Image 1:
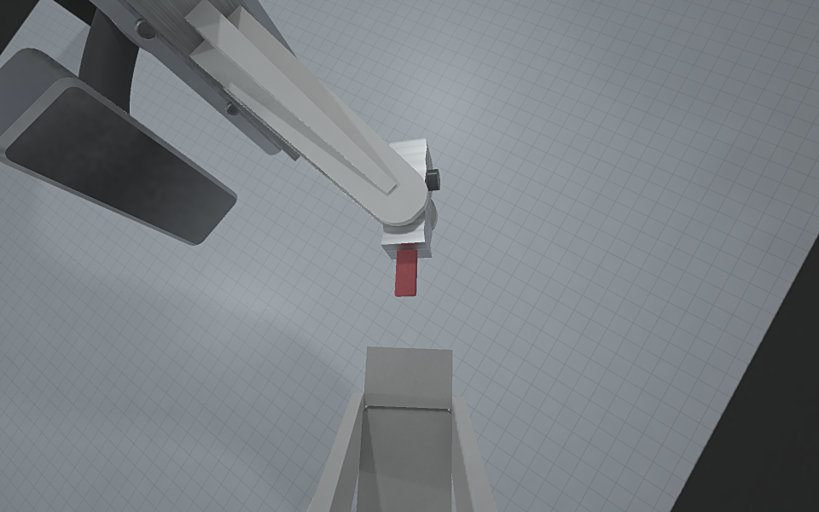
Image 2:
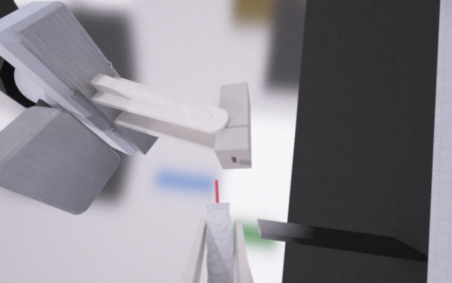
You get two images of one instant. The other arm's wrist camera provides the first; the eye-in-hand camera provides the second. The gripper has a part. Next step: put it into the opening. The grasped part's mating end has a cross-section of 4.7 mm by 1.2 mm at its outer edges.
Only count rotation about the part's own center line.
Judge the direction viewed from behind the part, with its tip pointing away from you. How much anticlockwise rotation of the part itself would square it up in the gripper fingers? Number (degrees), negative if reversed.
0
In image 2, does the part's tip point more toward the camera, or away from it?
away
